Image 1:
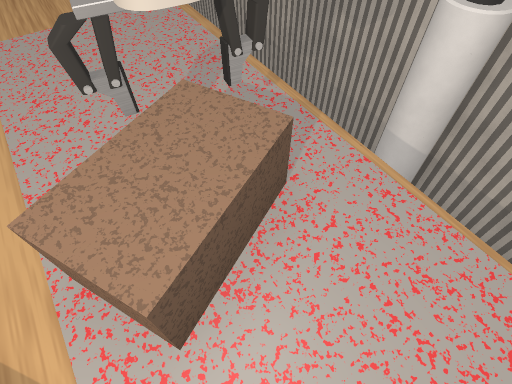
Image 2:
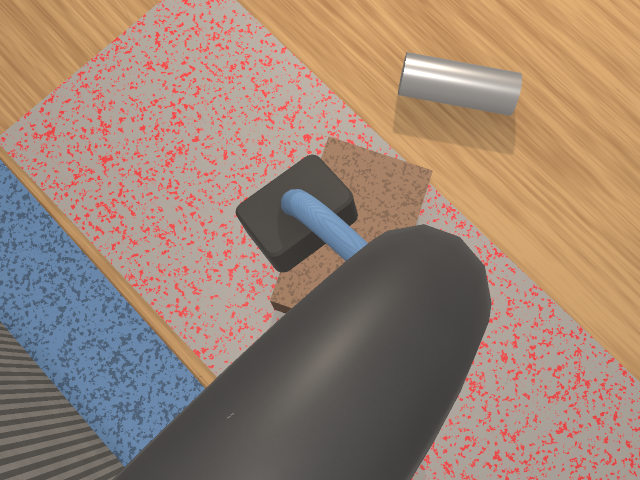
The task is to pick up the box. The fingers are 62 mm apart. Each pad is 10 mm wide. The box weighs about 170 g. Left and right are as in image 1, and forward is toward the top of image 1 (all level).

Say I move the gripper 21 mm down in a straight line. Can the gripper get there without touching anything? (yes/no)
yes
